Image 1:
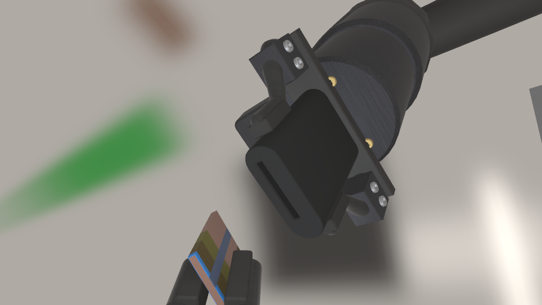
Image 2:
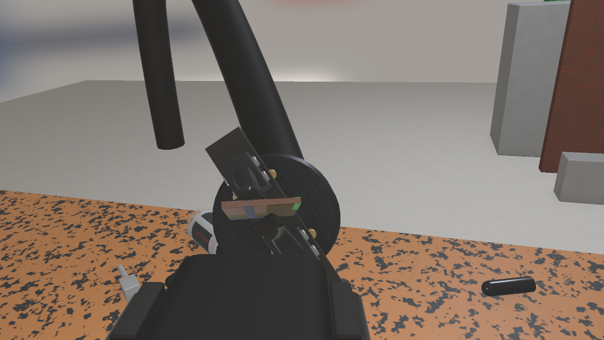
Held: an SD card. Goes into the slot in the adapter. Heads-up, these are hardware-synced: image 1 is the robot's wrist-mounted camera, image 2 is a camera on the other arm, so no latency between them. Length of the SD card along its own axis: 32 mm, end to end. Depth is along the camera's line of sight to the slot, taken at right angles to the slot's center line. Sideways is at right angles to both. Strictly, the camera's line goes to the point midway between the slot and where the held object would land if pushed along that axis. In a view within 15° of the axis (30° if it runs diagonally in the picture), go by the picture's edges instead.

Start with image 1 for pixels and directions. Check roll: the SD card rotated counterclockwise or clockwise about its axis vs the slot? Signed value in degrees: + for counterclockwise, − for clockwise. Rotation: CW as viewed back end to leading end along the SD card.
-3
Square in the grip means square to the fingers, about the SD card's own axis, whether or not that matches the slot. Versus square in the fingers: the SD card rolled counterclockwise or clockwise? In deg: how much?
30° counterclockwise
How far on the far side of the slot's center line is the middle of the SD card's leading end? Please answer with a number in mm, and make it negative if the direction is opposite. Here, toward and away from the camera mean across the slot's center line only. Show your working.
Leading end at (232, 242), slot at (278, 191)
Gap along the axis ≈ 20.0 mm
Pushed straight in, it lands at (259, 206)
Its miss has a component of 23.0 px away from the camera
Scale that way ≈ 1.98 px/mm
Offset = 23.0 / 1.98 = 11.6 mm
Answer: +11.6
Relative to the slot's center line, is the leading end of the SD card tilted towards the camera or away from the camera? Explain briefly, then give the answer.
If it were straight, the SD card would be seen about 54° from end-on
It's seen about 24° from end-on
Its back end leans 54 - 24 = 30° towards the camera, so its leading end points away from the camera
Answer: away
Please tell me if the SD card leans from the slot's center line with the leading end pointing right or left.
left
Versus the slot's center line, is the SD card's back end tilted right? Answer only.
yes
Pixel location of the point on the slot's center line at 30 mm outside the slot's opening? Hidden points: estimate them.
(236, 251)
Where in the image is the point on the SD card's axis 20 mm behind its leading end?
(223, 273)
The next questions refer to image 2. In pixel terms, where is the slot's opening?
(244, 272)
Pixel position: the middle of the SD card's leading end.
(261, 202)
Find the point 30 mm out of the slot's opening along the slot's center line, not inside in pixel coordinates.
(256, 222)
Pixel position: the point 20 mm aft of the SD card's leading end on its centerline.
(261, 211)
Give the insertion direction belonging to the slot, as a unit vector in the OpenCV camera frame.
[0.00, 0.32, -0.95]
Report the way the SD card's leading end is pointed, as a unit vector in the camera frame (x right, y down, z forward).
[0.09, -0.22, -0.97]
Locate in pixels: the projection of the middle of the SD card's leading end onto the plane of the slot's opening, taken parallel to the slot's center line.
(254, 233)
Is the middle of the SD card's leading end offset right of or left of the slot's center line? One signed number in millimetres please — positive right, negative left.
0.0
